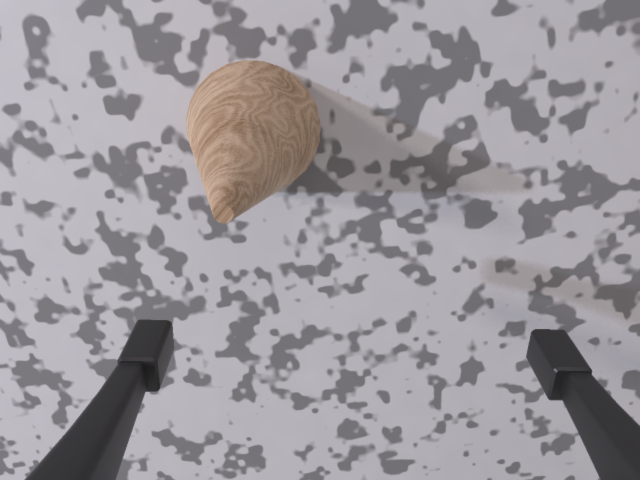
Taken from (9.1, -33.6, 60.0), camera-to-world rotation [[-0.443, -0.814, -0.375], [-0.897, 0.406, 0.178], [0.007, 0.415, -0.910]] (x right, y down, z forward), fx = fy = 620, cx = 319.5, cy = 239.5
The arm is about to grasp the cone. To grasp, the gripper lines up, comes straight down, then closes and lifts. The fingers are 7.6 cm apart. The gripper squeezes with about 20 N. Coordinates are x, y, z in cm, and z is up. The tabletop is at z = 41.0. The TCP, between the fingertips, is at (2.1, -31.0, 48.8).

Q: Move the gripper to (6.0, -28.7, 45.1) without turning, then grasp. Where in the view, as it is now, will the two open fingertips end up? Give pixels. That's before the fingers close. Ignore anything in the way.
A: (41, 171) and (344, 180)

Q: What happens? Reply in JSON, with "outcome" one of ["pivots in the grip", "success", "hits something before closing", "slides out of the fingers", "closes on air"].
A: {"outcome": "success"}

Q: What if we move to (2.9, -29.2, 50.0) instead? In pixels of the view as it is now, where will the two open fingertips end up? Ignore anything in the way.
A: (60, 376) and (447, 384)

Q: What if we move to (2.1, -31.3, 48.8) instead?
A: (185, 330) and (540, 338)

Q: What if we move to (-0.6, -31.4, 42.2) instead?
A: (270, 280) and (502, 286)

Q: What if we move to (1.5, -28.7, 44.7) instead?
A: (146, 303) and (414, 310)
